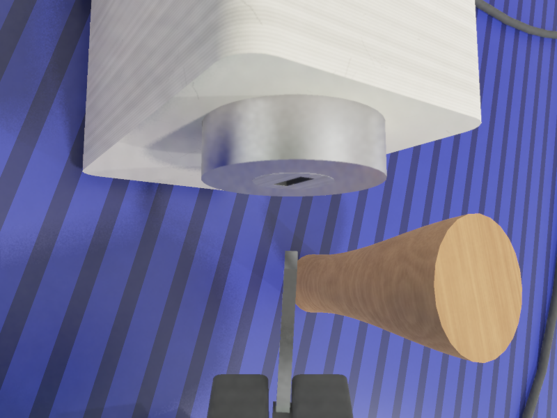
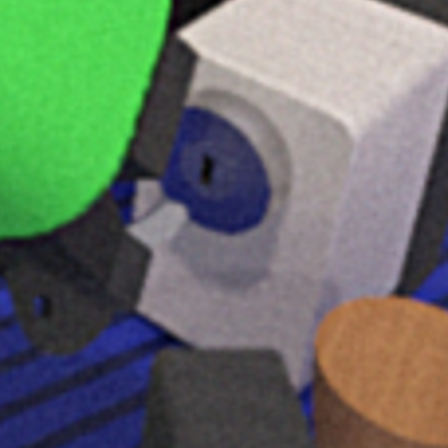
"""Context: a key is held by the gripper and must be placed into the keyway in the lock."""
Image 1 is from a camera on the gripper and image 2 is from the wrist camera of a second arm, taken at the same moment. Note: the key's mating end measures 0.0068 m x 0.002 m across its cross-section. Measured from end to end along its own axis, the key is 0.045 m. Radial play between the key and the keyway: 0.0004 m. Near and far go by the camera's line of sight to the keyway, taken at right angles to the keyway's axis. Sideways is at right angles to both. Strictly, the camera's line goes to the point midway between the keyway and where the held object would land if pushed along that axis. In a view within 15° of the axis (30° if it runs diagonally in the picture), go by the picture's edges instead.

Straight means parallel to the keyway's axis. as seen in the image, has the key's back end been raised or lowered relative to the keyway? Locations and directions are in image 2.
it's been raised.

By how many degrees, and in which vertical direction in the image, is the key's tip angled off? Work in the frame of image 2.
4° down

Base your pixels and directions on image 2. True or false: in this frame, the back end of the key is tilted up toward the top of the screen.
True

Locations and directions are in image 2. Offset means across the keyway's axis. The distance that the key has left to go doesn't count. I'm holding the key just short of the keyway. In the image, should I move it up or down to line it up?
up

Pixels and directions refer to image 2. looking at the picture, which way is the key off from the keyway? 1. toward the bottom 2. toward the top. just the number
1

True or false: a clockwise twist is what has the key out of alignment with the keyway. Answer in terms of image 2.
False

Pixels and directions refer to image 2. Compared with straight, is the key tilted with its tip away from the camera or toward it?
It's tilted with its tip toward the camera.
